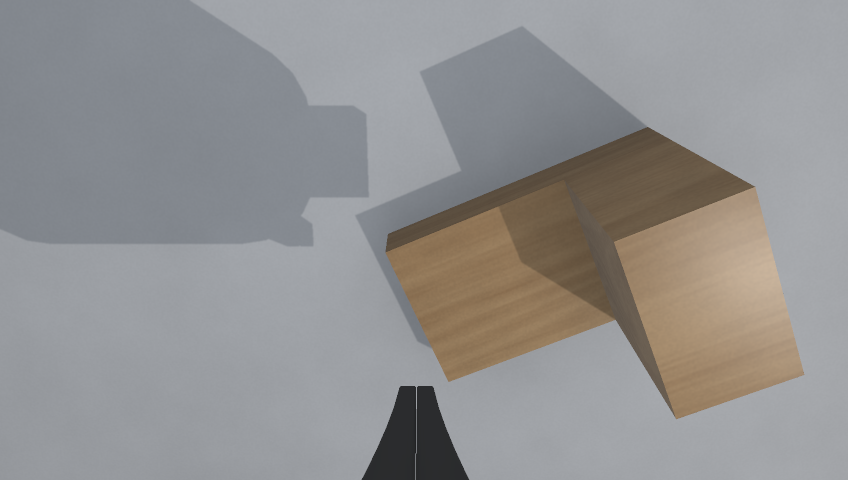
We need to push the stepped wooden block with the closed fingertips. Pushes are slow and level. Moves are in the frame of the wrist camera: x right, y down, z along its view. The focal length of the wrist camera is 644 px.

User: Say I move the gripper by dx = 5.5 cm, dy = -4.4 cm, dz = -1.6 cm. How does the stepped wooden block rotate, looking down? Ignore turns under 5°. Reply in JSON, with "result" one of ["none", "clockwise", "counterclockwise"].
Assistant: {"result": "clockwise"}

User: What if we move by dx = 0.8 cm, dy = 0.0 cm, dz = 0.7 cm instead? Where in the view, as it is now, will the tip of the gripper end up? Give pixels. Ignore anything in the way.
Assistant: [448, 389]

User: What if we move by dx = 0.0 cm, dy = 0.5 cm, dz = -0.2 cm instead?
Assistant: [416, 422]
